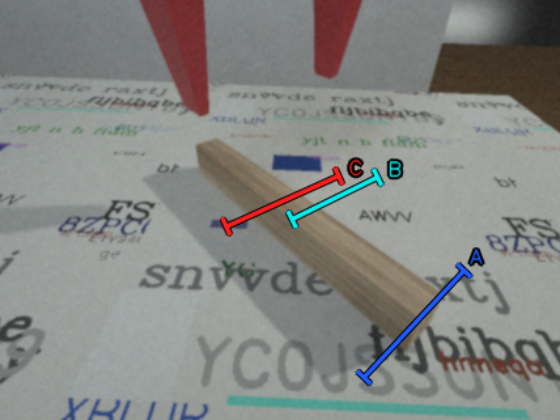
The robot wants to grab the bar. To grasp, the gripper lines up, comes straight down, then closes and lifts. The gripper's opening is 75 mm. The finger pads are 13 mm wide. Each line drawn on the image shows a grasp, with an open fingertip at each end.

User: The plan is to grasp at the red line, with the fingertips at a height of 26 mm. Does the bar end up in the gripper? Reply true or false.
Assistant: false
